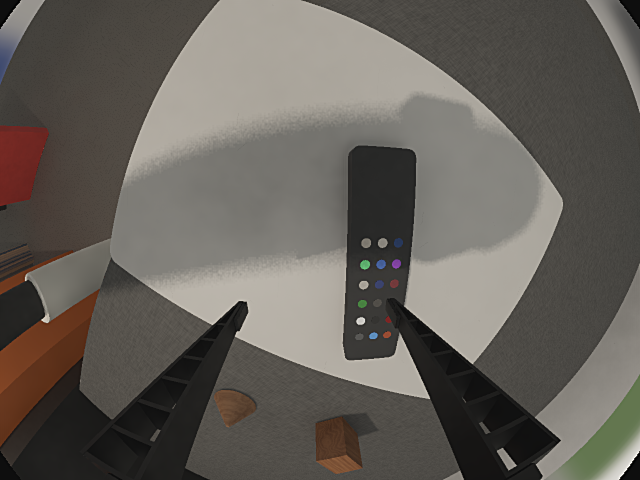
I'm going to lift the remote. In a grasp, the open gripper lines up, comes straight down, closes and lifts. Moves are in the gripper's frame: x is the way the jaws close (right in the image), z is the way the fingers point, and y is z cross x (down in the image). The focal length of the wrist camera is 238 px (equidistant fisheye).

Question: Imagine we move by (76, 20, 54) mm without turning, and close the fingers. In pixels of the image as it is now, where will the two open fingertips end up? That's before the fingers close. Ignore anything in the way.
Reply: (363, 292) and (447, 286)

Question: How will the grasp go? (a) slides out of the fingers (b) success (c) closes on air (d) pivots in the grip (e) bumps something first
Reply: e

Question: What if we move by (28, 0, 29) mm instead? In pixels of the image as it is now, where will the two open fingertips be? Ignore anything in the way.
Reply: (300, 285) and (412, 280)

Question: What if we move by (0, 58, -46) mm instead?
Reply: (248, 434) and (390, 431)
